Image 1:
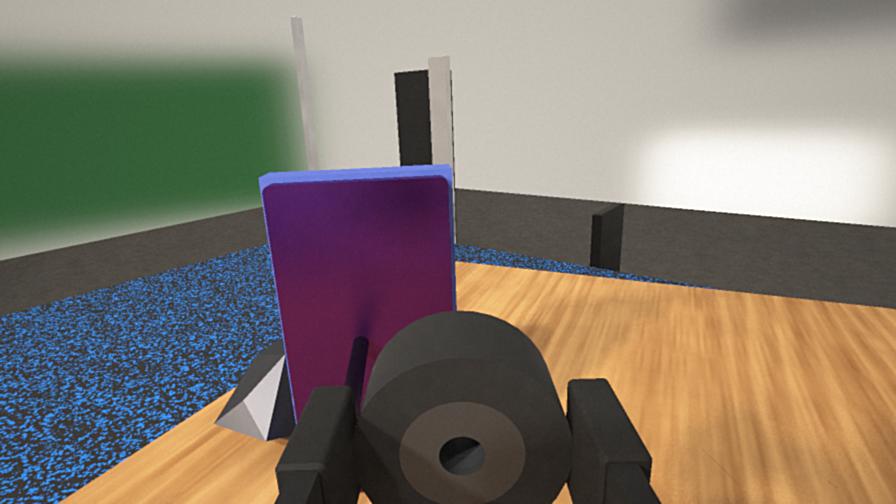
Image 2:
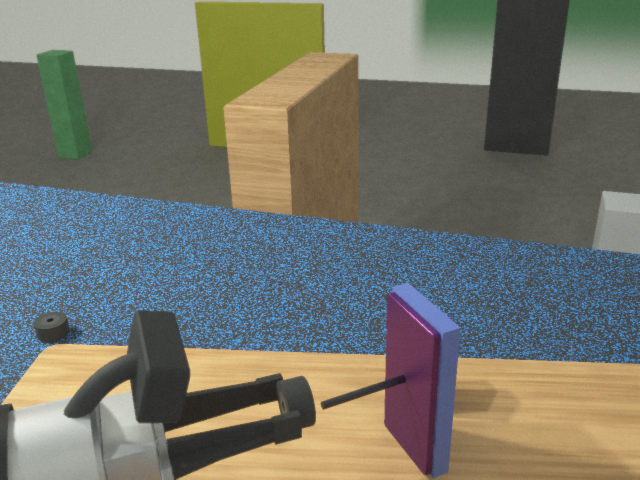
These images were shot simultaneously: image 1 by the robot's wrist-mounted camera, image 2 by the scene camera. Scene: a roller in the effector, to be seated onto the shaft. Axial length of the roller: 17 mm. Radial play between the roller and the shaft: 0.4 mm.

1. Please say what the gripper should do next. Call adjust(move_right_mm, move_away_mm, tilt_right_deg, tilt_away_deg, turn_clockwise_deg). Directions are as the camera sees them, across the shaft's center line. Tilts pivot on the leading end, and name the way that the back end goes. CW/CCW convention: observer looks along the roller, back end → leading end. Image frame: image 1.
adjust(-24.2, 37.2, 6, 0, 0)
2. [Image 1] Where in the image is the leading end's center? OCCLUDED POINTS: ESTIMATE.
[460, 391]
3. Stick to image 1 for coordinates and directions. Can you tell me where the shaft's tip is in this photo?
[338, 476]
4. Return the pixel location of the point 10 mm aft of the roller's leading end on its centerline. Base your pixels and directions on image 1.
[461, 427]
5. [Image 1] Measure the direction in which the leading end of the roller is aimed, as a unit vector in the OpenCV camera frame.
[0.00, -0.29, 0.96]
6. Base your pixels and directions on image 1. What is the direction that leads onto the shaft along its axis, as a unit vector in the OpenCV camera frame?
[-0.09, -0.29, 0.95]
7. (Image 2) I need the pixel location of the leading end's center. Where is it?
[308, 400]
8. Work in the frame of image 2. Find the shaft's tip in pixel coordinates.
[322, 405]
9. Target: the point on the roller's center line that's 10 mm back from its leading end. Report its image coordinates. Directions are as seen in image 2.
[293, 404]
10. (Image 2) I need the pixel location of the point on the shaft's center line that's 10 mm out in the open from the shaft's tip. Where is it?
[309, 410]
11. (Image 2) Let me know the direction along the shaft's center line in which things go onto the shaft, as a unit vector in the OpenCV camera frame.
[0.91, -0.21, 0.36]
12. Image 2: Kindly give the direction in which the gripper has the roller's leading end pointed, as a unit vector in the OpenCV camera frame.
[0.94, -0.17, 0.28]
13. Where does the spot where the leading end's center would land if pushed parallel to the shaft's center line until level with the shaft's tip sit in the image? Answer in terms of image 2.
[338, 390]
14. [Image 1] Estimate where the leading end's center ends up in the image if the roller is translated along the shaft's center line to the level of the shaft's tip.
[448, 336]
